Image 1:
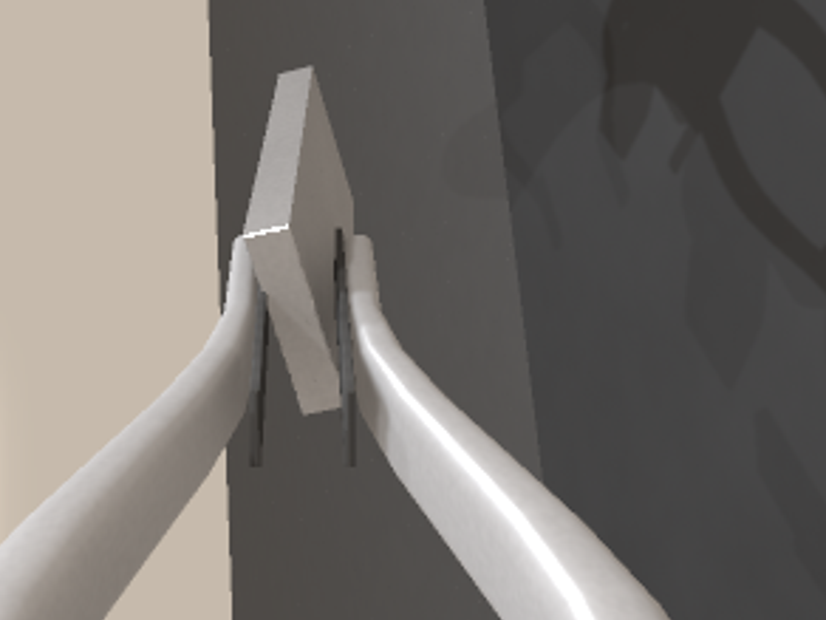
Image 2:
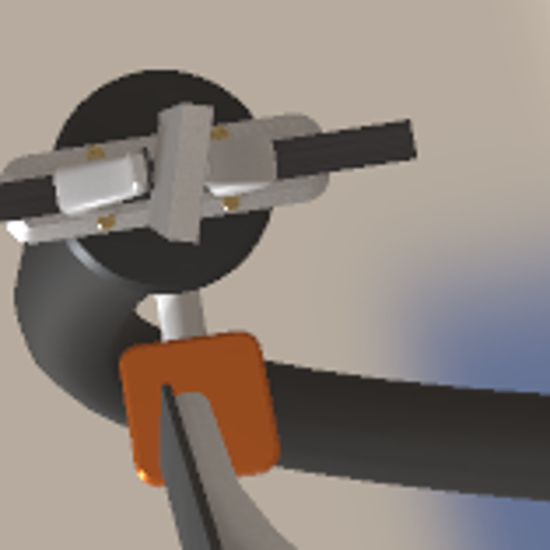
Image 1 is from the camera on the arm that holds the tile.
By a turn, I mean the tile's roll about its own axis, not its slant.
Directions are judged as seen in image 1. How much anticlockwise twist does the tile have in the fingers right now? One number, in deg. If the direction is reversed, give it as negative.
16
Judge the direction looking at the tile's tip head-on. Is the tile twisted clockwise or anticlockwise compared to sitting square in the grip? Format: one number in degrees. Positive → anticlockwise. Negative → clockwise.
-16
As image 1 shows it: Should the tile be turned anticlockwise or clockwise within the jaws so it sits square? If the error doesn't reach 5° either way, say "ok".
Clockwise
